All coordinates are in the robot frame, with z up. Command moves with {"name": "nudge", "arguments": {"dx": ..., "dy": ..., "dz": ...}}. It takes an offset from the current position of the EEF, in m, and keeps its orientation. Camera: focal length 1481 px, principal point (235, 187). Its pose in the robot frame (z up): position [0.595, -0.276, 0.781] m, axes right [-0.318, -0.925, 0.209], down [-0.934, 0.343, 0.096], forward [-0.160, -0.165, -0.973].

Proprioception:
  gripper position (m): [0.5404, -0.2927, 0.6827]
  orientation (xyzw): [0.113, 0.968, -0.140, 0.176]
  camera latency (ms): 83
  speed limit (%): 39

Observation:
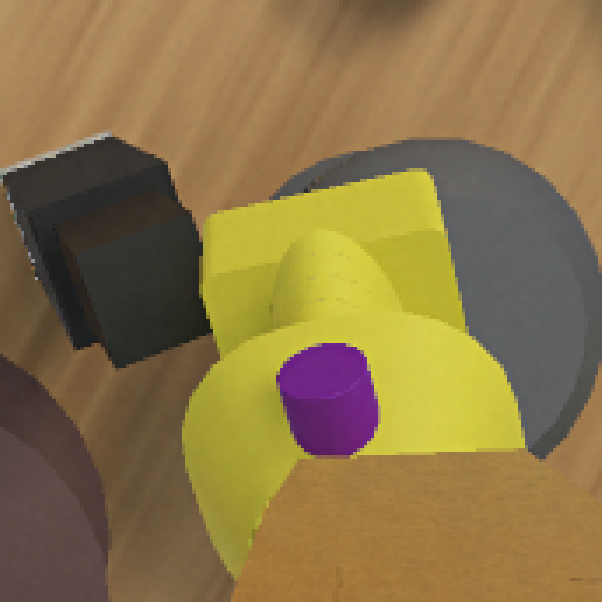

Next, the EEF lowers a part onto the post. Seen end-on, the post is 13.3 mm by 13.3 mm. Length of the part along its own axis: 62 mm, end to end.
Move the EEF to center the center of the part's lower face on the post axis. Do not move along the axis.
{"name": "nudge", "arguments": {"dx": 0.0046, "dy": 0.0174, "dz": 0.0000}}
